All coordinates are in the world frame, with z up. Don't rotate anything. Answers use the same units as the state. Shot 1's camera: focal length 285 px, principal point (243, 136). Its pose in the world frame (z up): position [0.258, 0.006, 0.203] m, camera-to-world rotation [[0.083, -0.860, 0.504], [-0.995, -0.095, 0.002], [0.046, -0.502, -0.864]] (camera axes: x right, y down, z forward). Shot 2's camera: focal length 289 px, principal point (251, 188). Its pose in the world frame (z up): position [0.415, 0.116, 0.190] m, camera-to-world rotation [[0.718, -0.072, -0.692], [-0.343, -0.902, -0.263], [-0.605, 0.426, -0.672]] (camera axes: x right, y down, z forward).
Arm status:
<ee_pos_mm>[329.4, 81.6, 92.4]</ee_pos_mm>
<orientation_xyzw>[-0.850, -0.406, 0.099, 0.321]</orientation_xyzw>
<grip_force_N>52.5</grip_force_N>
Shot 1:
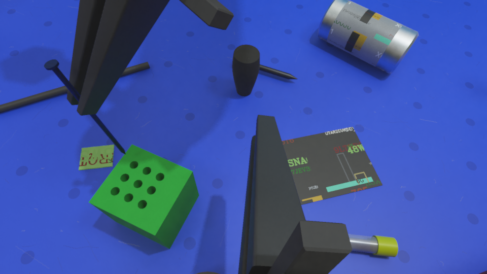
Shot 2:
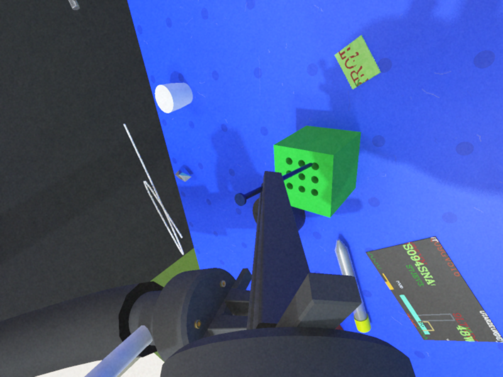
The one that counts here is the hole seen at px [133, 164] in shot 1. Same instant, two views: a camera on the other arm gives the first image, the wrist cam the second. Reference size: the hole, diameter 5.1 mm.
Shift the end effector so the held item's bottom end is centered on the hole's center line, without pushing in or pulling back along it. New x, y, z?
[326.0, 77.5, 92.4]
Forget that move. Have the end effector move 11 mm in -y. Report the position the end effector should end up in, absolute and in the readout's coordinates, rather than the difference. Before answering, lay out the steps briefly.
Now at [329.4, 81.6, 92.4]
Move by [0.0, -11.0, 0.0]
x: 329.4 + 0.0 = 329.4
y: 81.6 - 11.0 = 70.6
z: 92.4 + 0.0 = 92.4
Answer: [329.4, 70.6, 92.4]
